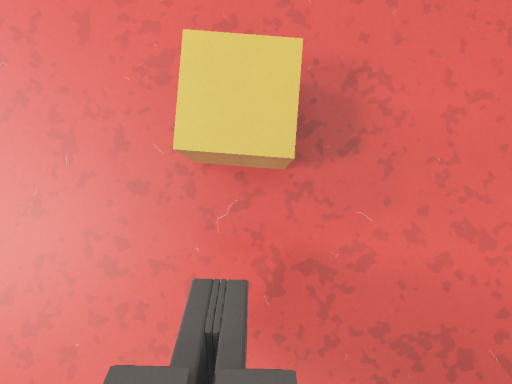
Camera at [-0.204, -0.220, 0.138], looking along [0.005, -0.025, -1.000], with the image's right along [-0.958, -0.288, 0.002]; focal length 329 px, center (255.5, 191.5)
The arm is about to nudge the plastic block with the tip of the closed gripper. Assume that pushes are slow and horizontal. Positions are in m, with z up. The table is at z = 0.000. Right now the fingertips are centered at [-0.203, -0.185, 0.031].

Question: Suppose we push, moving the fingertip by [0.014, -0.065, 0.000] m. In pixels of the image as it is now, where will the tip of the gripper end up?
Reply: [238, 102]

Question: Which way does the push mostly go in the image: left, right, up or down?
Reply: up

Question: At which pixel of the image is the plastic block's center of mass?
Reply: [240, 109]

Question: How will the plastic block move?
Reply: It slides along with almost no turn.
